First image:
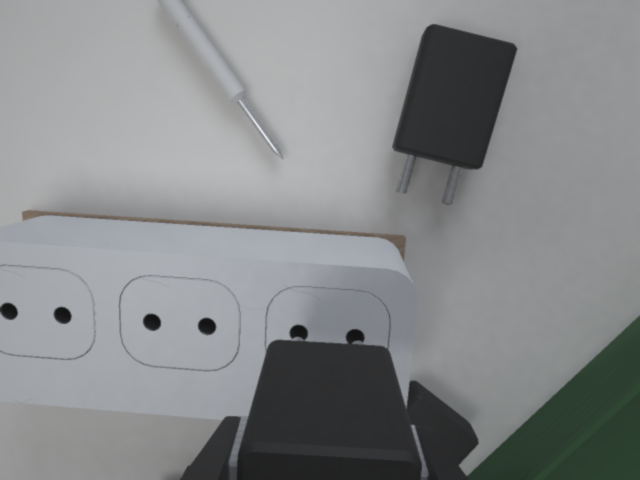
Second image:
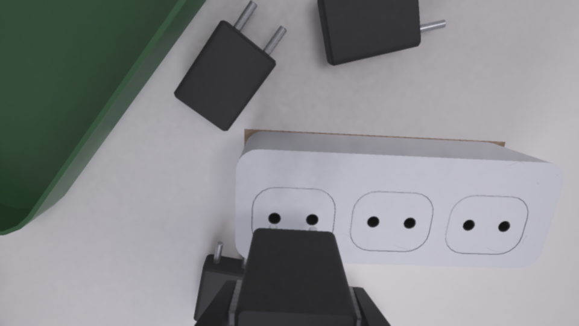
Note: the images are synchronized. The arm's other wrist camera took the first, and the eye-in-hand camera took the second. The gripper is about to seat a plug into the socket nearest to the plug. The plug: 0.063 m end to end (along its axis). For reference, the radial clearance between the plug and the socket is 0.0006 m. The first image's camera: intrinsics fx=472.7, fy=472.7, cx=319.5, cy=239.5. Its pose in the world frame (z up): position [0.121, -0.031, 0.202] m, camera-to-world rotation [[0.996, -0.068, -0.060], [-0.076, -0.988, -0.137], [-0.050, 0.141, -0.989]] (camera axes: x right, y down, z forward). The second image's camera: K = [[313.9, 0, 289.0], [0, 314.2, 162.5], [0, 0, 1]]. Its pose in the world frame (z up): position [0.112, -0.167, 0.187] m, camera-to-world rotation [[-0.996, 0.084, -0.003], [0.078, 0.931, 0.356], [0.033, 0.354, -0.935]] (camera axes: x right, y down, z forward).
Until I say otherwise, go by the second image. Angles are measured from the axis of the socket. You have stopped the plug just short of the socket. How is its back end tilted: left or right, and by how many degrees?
Left, 2.3°

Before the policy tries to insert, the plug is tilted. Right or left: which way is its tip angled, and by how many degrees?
Right, 2.3 degrees

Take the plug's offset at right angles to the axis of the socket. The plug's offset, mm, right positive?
-0.7 mm

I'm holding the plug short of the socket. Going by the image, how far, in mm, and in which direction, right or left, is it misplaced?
0.7 mm, left

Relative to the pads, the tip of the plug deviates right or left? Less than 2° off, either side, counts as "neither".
neither

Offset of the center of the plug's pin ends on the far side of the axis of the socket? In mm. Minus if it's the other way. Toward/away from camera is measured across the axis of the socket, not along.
+0.7

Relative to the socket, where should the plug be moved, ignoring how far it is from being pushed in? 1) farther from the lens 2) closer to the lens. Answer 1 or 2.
2
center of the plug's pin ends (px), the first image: (327,344)
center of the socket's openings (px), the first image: (326,335)
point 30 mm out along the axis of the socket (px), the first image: (322,381)
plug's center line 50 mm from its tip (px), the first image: (327,446)
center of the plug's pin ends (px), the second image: (293,228)
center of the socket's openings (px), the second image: (293,219)
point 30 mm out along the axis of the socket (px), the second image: (297,252)
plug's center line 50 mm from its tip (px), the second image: (294,302)
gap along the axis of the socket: 8.6 mm
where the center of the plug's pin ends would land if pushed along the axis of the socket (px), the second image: (292,220)
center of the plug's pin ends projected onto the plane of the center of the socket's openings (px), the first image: (328,333)

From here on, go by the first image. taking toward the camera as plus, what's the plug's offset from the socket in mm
+0.8 mm

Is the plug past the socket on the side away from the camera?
No
